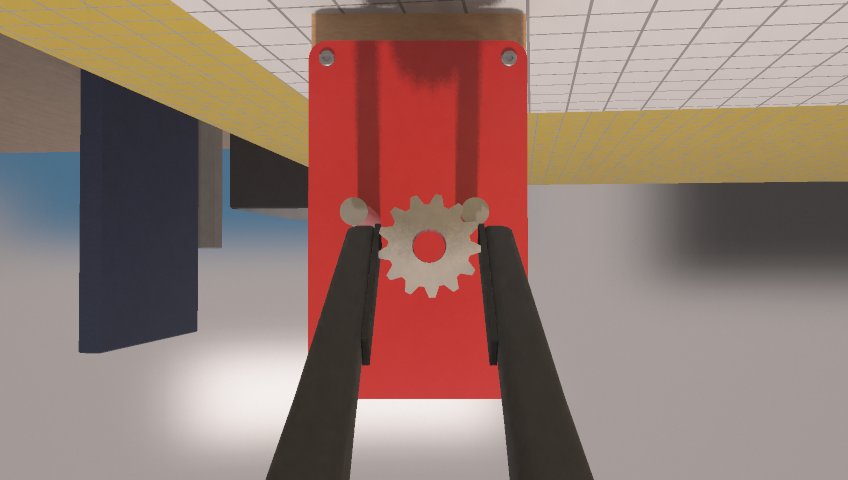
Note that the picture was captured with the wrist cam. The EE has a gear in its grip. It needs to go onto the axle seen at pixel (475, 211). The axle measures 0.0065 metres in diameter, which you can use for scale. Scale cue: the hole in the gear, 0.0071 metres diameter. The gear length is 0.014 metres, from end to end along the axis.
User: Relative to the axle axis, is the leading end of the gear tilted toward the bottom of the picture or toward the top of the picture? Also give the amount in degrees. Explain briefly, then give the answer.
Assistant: Leading end at [429, 246]
10 mm back along its center line: [429, 246]
If it were straight, that would be at [429, 246]
The difference has a component of 0.0 px toward the bottom of the picture
At about 4.7 px/mm, that's 0.0 / 4.7 = 0.0 mm
Its back end leans asin(0.0 / 10) = 0° that way
Answer: 0°
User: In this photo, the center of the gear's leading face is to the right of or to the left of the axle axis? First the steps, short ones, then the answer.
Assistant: Leading end at [429, 246], axle at [475, 211]
Gap along the axis ≈ 4.5 mm
Pushed straight on, it lands at [429, 247]
Its miss has a component of 45.9 px left
Scale that way ≈ 4.31 px/mm
Offset = 45.9 / 4.31 = 10.6 mm
Answer: Left
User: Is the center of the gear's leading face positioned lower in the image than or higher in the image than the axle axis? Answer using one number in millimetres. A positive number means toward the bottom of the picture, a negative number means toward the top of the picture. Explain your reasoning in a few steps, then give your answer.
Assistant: Leading end at [429, 246], axle at [475, 211]
Gap along the axis ≈ 4.5 mm
Pushed straight on, it lands at [429, 247]
Its miss has a component of 35.9 px toward the bottom of the picture
Scale that way ≈ 4.31 px/mm
Offset = 35.9 / 4.31 = 8.3 mm
Answer: 8.3
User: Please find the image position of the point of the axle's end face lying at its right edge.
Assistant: [489, 211]
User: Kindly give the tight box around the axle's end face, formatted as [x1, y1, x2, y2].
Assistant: [461, 197, 489, 225]
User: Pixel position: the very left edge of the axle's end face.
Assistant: [461, 211]
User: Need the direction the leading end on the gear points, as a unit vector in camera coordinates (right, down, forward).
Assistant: [0.00, 0.02, 1.00]
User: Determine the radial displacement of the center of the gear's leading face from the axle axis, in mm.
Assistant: 13.5
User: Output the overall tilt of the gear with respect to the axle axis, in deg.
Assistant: 0
